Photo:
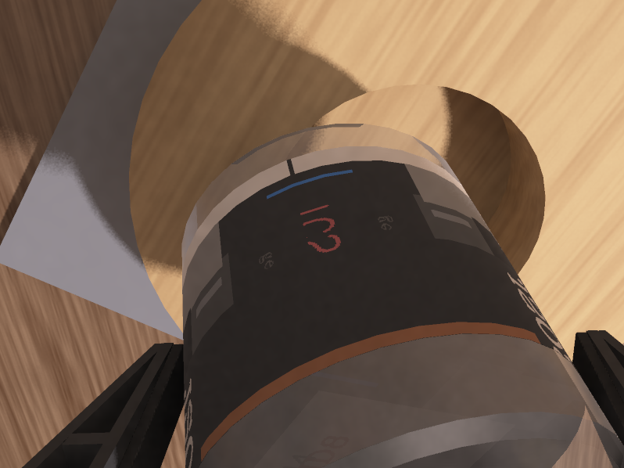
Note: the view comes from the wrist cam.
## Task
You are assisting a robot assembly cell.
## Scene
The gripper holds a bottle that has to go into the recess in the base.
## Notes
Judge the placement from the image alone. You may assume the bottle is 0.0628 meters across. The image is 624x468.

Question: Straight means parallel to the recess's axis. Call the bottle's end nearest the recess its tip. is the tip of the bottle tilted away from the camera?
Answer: no

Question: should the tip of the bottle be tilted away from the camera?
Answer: yes

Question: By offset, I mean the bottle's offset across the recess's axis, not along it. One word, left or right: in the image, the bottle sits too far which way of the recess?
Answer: left

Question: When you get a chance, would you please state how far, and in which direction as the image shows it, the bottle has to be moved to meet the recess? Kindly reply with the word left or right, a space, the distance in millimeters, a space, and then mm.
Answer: right 19.9 mm

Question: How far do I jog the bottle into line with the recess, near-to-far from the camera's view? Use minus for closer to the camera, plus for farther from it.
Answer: +8.6 mm

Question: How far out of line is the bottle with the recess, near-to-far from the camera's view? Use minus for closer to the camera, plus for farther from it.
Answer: -8.6 mm

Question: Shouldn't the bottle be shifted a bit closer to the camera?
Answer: No

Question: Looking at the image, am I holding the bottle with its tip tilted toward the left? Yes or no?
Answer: Yes

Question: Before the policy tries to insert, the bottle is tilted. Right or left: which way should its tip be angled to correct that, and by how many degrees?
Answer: Right, 8 degrees
